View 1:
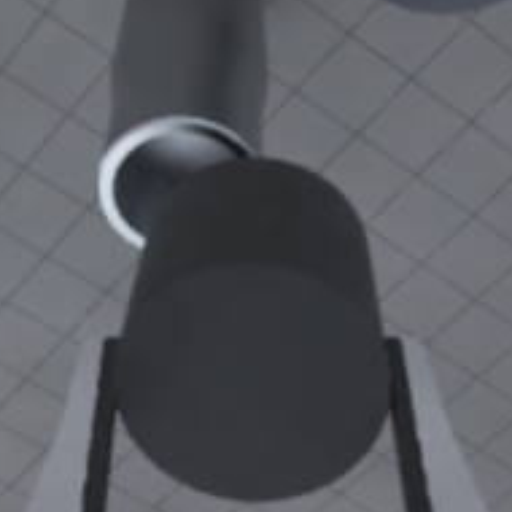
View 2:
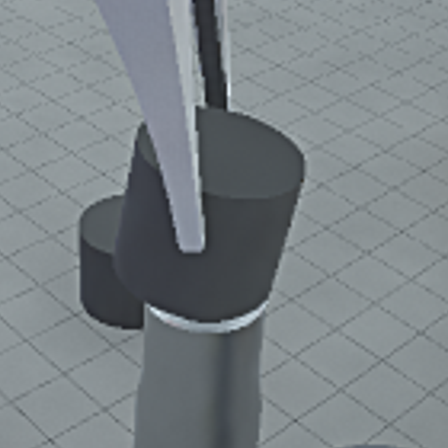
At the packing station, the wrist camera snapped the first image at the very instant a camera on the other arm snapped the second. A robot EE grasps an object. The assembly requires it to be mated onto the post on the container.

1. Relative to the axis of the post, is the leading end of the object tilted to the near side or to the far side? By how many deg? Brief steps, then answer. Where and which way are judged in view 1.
Leading end at (256, 259)
20 mm back along its center line: (252, 343)
If it were straight, that would be at (259, 362)
The difference has a component of 18.0 px to the near side
At about 6.03 px/mm, that's 18.0 / 6.03 = 3.0 mm
Its rear end leans asin(3.0 / 20) = 9° that way, so its leading end points to the far side
Final answer: 9 deg to the far side

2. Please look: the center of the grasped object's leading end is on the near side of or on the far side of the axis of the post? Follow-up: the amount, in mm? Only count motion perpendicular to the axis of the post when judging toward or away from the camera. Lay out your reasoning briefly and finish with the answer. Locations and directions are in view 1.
View 1: leading end at (256, 259), post at (181, 192)
View 2: leading end at (192, 269), post at (206, 290)
Let g be the gap along the axis, d the offset away from view 1's camera, and s the offset to the right in view 1
s ≈ 11.5 mm
In view 1 it looks 8.8 mm out along the axis: 0.58 g + 0.81 d - 0.05 s = 8.8
In view 2 it looks 4.0 mm out along the axis: 0.78 g + 0.08 d - 0.62 s = 4.0
Solving: g = 14.1 mm, d = 1.5 mm
Final answer: 1.5 mm to the far side
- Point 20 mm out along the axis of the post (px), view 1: (174, 277)
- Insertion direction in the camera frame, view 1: [0.01, -0.42, 0.91]
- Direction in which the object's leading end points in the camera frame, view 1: [0.06, -0.27, 0.96]
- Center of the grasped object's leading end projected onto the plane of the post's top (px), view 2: (189, 323)
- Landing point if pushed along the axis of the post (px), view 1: (253, 201)

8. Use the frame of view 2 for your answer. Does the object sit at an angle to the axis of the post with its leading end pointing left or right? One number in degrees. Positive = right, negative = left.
-9

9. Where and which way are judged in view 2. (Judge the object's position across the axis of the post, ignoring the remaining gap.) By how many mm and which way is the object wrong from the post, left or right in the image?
3.1 mm left

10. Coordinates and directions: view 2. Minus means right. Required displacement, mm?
-3.1 mm

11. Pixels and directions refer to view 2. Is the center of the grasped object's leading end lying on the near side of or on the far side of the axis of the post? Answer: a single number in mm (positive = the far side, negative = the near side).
-11.2
